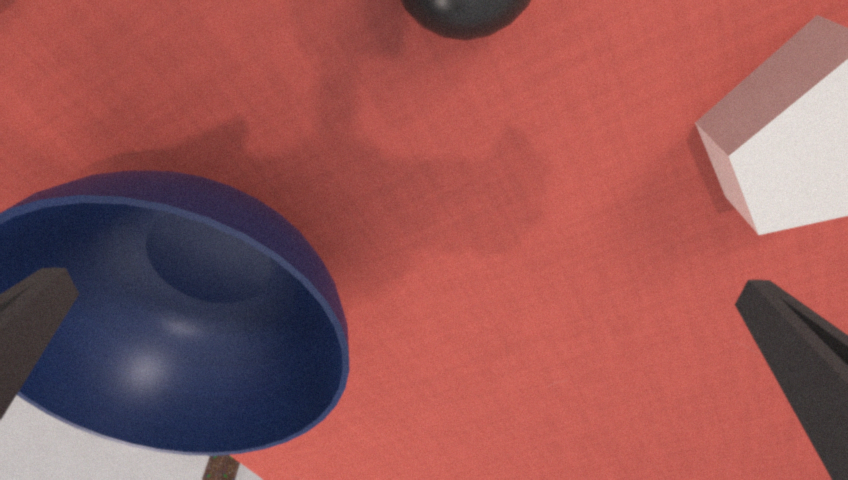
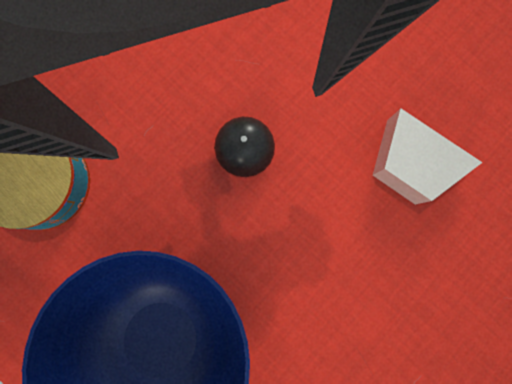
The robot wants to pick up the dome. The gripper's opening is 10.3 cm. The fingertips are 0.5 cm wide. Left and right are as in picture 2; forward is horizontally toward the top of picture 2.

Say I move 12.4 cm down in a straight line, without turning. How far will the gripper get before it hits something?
All the way
